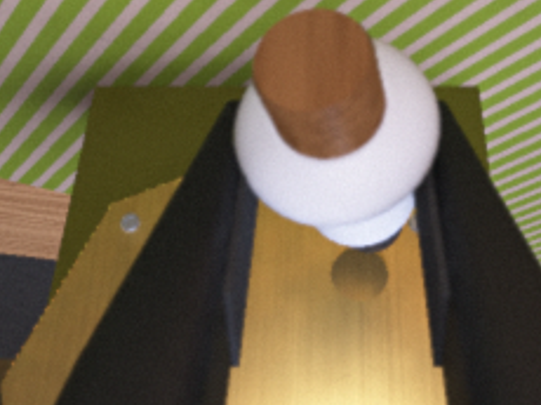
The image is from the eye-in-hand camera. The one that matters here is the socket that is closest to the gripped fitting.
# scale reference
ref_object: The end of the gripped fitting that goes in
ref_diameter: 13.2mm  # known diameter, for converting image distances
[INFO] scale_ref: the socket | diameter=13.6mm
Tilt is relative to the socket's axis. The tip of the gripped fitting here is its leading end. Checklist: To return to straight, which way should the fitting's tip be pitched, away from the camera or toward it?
The tip should be pitched 2.3° toward the camera.
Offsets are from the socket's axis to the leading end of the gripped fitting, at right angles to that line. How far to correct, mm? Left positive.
1 mm
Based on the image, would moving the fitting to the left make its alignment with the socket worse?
No
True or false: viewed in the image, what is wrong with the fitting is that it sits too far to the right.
True
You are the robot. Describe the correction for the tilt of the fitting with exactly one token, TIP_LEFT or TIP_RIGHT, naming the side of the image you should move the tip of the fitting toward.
TIP_LEFT
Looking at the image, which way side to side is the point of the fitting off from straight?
Right
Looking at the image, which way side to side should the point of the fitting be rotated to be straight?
Left
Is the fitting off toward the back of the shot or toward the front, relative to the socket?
Toward the back
